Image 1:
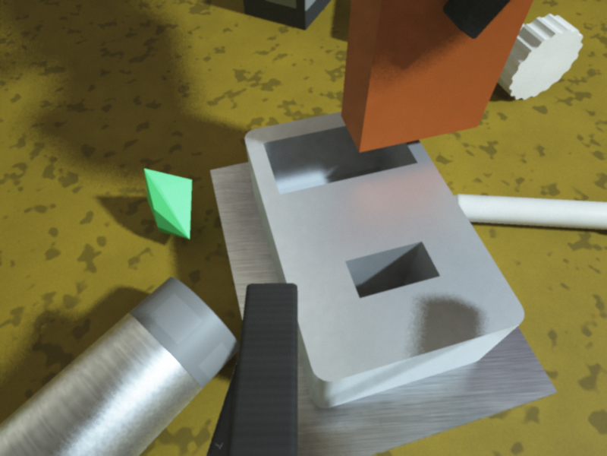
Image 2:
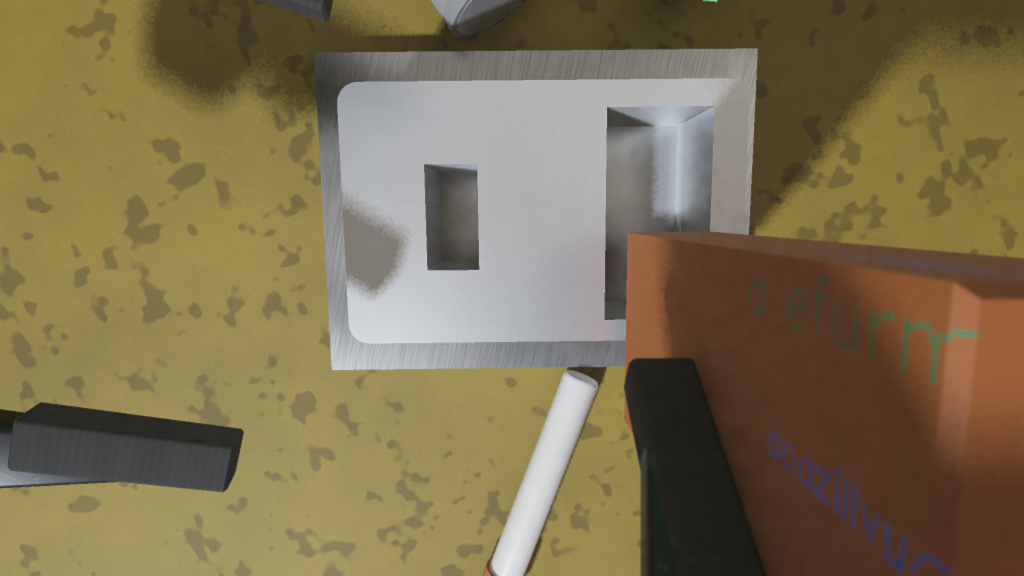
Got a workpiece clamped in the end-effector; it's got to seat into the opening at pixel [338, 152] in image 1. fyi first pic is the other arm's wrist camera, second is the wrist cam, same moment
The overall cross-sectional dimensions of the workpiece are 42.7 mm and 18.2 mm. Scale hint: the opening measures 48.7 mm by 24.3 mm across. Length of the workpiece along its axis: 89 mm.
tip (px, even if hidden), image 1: (407, 123)
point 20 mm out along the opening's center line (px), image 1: (342, 106)
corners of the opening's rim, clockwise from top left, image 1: (263, 143), (390, 116), (417, 162), (279, 194)
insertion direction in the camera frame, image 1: [0.00, 0.56, 0.83]
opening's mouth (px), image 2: (658, 215)
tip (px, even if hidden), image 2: (665, 326)
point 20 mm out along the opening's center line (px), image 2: (686, 215)
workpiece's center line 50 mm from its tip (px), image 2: (773, 403)
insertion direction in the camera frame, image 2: [-0.01, -0.13, 0.99]
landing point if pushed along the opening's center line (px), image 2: (657, 321)
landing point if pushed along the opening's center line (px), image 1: (404, 137)
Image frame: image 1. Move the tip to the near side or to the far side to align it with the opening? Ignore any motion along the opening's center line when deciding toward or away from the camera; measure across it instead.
near side
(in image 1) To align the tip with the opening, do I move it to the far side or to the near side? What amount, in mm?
near side, 12.2 mm
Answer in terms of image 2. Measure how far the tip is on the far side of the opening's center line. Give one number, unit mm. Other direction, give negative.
9.0
